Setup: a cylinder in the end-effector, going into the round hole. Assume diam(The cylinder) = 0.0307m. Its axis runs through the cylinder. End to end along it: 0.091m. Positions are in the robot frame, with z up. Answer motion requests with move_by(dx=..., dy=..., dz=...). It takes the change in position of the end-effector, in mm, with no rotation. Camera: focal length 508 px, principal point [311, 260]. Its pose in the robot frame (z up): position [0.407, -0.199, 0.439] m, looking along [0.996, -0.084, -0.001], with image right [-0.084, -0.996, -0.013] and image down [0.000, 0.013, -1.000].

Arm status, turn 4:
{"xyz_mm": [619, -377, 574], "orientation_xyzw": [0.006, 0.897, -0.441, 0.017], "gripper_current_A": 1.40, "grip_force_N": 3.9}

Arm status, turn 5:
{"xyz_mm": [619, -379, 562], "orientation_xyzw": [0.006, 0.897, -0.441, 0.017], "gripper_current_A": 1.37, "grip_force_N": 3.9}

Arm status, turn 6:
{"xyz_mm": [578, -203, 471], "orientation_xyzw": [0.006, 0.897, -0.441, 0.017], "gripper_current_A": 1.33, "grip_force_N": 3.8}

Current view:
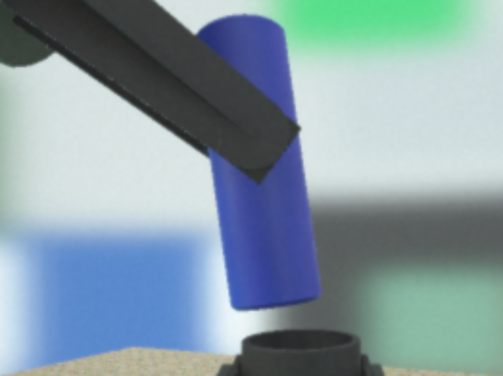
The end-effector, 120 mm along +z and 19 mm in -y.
move_by(dx=0, dy=-19, dz=120)
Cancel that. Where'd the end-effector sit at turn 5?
[619, -379, 562]
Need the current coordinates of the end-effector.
[578, -203, 471]
